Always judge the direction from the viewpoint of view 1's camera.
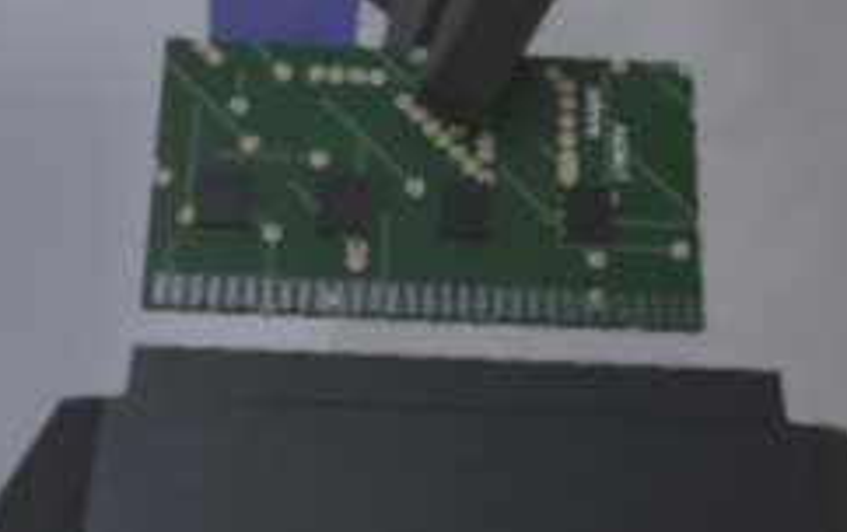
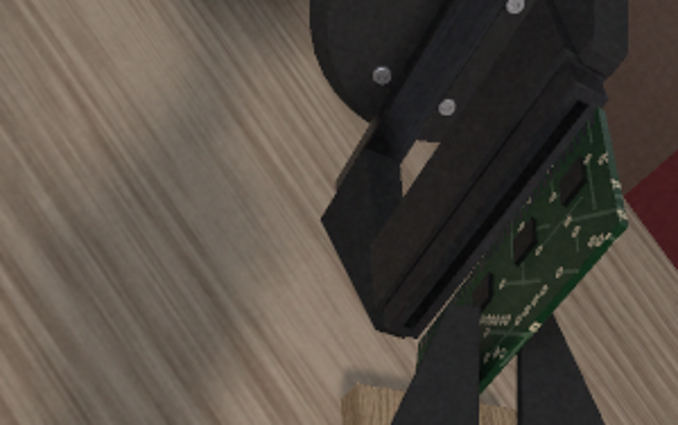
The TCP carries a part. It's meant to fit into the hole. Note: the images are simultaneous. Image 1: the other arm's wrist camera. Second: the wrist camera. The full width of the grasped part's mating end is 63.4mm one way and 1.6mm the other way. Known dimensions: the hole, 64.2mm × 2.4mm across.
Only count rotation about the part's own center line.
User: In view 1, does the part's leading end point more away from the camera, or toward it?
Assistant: Toward
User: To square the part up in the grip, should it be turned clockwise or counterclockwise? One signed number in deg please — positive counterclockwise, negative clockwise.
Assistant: -29
